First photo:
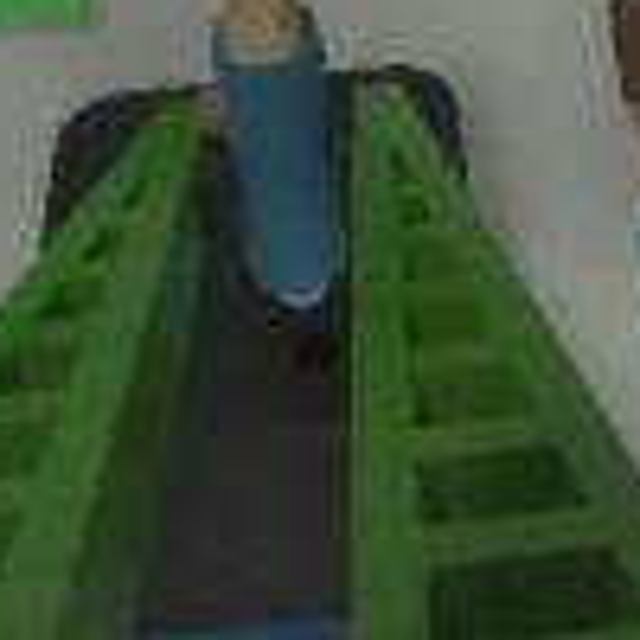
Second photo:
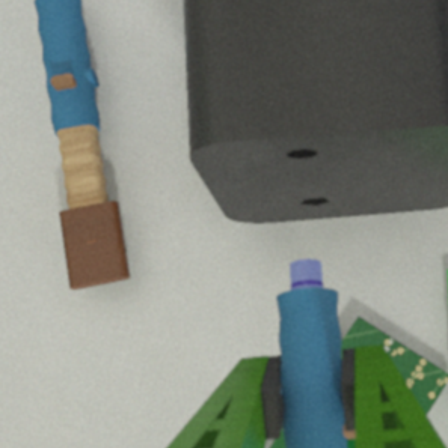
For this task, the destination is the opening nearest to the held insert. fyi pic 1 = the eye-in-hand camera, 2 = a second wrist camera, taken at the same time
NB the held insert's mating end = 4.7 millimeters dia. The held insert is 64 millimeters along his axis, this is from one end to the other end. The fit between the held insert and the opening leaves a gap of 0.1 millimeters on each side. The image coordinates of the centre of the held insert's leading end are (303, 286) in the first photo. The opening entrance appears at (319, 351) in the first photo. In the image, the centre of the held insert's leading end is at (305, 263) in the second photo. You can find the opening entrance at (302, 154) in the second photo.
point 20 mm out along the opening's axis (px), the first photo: (300, 217)
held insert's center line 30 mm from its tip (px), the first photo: (268, 57)
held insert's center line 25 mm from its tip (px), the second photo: (316, 435)
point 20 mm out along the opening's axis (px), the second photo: (310, 277)
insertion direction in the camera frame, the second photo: [-0.11, -0.97, 0.24]
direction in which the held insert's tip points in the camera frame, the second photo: [-0.11, -0.95, 0.30]
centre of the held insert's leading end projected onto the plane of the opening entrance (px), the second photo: (297, 138)
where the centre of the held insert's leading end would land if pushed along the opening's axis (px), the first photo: (321, 416)
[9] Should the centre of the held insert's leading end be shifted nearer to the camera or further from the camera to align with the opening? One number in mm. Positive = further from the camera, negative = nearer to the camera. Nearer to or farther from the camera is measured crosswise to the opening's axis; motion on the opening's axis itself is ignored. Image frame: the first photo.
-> 8
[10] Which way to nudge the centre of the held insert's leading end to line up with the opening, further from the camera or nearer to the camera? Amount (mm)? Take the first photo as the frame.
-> further, 8 mm
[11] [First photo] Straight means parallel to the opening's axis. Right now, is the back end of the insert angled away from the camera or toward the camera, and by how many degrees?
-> Toward the camera, 4 degrees
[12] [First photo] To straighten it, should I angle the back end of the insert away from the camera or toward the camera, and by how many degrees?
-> Away from the camera, 4 degrees
